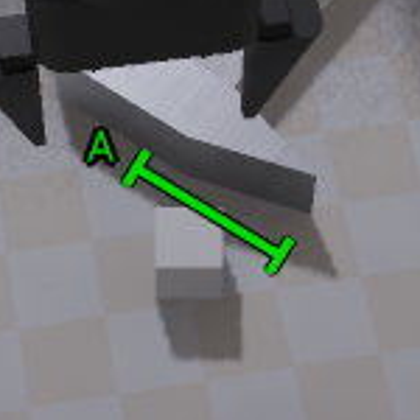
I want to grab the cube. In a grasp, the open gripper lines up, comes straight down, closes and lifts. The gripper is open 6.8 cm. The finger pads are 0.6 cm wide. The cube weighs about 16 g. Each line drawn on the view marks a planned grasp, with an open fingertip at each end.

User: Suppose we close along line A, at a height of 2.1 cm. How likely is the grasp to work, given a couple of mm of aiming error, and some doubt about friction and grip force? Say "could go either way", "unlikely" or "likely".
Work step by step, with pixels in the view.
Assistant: Open fingertips: (136, 168) and (280, 255)
Way in: clear.
The fingers overlap it by 0.5 cm from their tips.
They meet a corner or a slope.
That's too steep for friction to hold.
Answer: unlikely
